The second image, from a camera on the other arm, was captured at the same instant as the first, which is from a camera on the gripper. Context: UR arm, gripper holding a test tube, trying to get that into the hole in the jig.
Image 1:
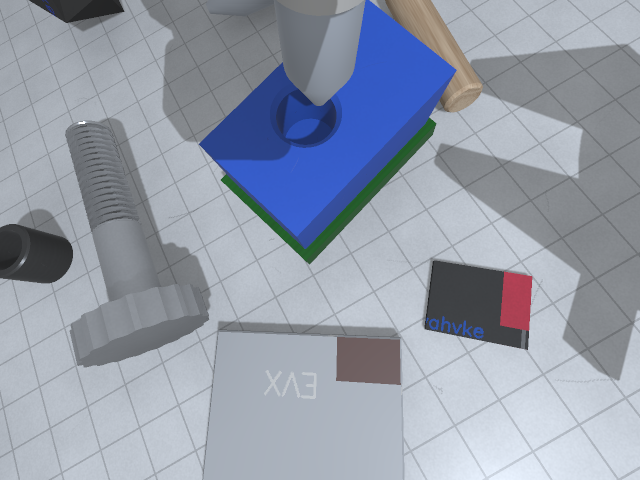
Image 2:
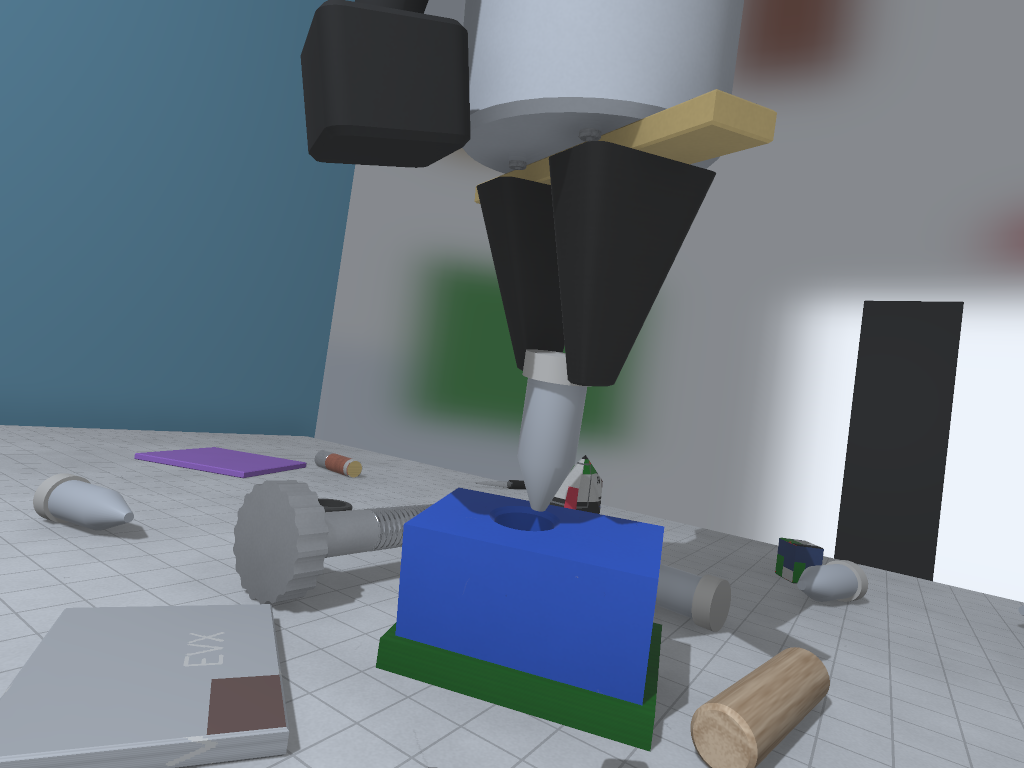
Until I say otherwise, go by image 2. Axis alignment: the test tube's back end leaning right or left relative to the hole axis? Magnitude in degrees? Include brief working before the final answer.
Tip at [538, 508]
30 mm back along its center line: [554, 403]
If it were straight, that would be at [549, 402]
The difference has a component of 5.1 px right
At about 3.7 px/mm, that's 5.1 / 3.7 = 1.4 mm
Its back end leans asin(1.4 / 30) = 3° that way, so its tip points left
=> Right, 3°

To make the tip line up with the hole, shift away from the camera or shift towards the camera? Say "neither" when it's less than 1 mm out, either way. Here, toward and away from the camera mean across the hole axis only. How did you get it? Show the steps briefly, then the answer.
Image 2: tip at [538, 508], hole at [524, 517]
Image 1: tip at [318, 99], hole at [305, 113]
Let g be the gap along the axis, d the offset away from image 2's camera, and s the offset to the right in image 2
s ≈ 3.5 mm
In image 2 it looks 2.9 mm out along the axis: 0.94 g + 0.33 d = 2.9
In image 1 it looks 4.0 mm across the axis (right is positive): -0.78 d + 0.62 s = 4.0
Solving: g = 3.9 mm, d = -2.3 mm
=> Away

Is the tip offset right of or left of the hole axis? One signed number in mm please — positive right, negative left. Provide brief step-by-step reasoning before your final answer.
Tip at [538, 508], hole at [524, 517]
Gap along the axis ≈ 3.8 mm
Pushed straight in, it lands at [536, 522]
Its miss has a component of 12.4 px right
Scale that way ≈ 3.57 px/mm
Offset = 12.4 / 3.57 = 3.5 mm
=> 3.5

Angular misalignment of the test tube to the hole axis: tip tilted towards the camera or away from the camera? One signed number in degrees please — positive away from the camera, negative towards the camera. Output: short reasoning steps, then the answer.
If it were straight, the test tube would be seen about 72° from end-on
It's seen about 71° from end-on
Its back end leans 72 - 71 = 1° towards the camera, so its tip points away from the camera
=> 1
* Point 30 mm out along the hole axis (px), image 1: [294, 30]
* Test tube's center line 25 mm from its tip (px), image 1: [319, 22]
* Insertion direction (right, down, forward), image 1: [0.03, 0.14, 0.99]
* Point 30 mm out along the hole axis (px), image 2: [535, 413]
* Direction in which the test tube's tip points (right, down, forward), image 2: [-0.14, 0.98, 0.13]
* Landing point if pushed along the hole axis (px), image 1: [319, 106]

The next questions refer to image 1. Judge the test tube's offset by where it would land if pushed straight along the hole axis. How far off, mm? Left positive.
-3.9 mm

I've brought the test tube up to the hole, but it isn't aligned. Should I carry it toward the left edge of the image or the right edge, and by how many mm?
The left edge, 3.9 mm

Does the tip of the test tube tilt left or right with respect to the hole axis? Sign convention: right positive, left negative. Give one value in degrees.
-2

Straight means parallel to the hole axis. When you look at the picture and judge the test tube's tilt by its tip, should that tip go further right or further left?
The tip should go further right.
